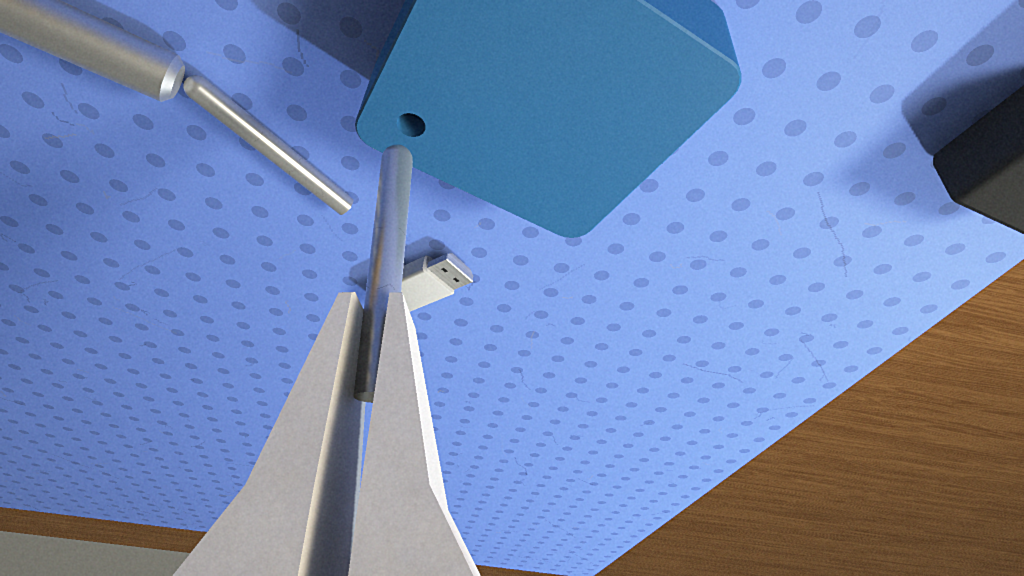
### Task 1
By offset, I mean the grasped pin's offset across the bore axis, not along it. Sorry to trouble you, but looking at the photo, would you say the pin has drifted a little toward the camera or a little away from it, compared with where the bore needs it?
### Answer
toward
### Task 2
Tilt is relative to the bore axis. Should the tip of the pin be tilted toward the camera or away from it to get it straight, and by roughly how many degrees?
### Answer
Away from the camera, 9°
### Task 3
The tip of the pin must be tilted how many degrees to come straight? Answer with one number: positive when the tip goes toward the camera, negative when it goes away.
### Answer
-9°
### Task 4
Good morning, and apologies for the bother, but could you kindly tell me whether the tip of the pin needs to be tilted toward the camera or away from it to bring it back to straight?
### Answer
Away
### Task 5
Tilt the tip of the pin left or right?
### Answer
Right
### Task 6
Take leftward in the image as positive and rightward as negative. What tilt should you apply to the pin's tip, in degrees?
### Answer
-7°
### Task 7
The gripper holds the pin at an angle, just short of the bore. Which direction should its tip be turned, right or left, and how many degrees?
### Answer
Right, 7 degrees
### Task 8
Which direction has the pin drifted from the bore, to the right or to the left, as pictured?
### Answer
It has drifted to the left.
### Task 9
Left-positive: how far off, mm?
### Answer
1 mm
